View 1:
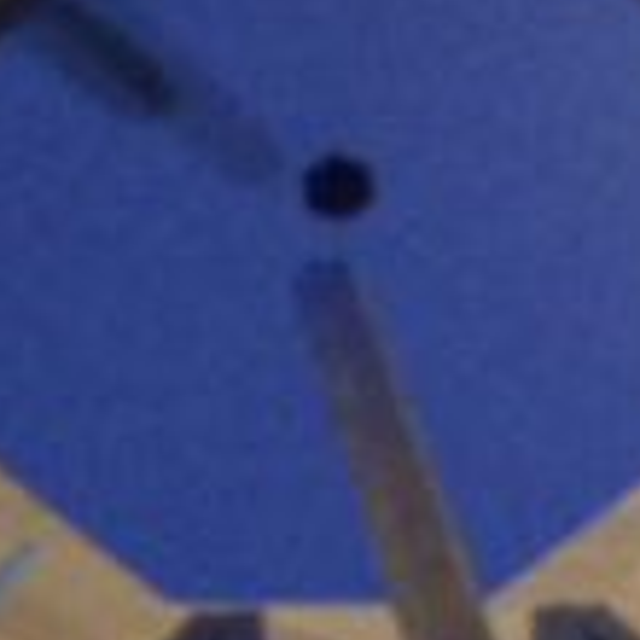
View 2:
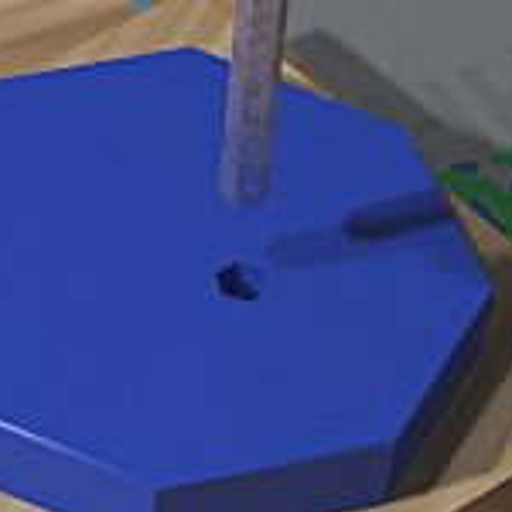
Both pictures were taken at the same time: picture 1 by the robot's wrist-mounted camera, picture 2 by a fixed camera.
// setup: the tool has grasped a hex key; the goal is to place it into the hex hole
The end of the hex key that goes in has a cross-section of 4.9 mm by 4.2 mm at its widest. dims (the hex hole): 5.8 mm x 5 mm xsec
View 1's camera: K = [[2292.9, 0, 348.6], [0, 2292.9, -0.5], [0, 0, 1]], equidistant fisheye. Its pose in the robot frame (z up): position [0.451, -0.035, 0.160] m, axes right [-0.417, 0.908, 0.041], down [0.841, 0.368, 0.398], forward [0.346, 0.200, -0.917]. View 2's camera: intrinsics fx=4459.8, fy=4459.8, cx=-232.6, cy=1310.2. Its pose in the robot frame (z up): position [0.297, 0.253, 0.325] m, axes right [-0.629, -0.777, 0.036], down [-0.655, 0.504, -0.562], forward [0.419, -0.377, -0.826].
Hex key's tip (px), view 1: (327, 284)
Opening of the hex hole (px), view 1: (337, 188)
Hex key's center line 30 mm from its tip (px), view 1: (420, 559)
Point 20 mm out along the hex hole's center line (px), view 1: (349, 342)
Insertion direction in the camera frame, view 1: [-0.04, -0.40, 0.92]
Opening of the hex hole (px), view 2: (243, 281)
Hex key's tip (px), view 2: (243, 191)
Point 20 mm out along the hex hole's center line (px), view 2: (269, 122)
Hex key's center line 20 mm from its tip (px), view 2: (258, 44)
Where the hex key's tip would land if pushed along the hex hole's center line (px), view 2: (231, 269)
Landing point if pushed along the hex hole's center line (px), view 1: (322, 211)
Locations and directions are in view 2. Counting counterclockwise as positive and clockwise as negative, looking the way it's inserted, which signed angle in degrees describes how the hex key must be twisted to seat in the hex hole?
-24°
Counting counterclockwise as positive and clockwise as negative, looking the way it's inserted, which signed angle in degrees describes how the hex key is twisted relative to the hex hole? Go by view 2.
24°
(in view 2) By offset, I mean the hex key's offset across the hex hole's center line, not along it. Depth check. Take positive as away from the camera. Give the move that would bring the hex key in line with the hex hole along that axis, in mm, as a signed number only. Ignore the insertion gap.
-1.5
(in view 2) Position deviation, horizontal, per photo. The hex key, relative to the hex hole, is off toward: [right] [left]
Left
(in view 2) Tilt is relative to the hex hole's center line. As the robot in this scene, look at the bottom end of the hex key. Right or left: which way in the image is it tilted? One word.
right
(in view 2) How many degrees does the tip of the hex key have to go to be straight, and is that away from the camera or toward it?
8°, toward the camera
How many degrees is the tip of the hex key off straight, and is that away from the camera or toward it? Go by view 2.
8°, away from the camera
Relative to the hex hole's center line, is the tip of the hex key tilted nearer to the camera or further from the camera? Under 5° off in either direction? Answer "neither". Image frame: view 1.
neither
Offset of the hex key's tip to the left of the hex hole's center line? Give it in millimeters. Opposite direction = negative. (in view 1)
1.2
